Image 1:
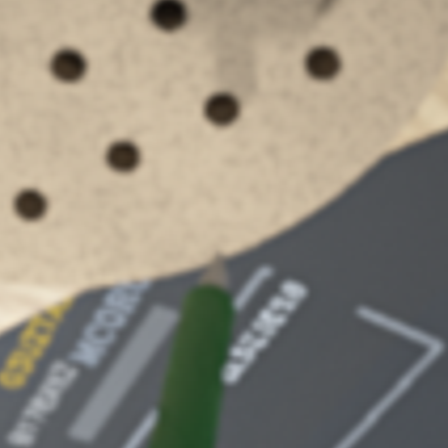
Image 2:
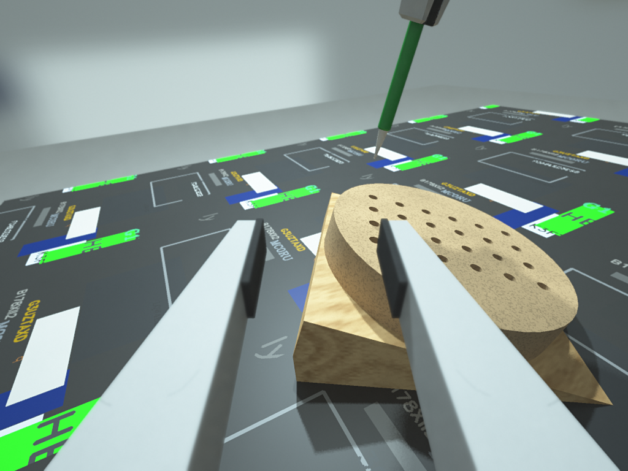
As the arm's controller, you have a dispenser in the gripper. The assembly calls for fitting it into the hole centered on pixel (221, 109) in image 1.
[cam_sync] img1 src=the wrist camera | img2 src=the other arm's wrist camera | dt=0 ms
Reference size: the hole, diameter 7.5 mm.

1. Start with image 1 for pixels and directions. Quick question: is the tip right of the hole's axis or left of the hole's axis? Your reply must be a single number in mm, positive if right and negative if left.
-3
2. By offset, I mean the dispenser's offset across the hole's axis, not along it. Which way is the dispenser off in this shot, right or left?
It's off to the left.
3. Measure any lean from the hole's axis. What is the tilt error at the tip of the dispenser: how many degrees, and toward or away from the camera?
3° toward the camera
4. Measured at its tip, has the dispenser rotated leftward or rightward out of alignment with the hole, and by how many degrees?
Rightward, 6°
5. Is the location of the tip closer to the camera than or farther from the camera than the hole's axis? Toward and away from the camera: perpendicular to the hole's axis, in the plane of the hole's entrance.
farther
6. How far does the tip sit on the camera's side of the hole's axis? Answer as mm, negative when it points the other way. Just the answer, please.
-15
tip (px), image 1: (219, 253)
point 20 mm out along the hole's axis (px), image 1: (224, 134)
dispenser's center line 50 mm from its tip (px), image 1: (186, 425)
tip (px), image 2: (374, 158)
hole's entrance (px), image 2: (374, 223)
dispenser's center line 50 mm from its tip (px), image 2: (401, 72)
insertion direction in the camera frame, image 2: [-0.23, 0.82, 0.52]
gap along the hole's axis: 40 mm
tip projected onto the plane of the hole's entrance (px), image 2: (355, 212)
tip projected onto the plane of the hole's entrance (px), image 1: (214, 182)
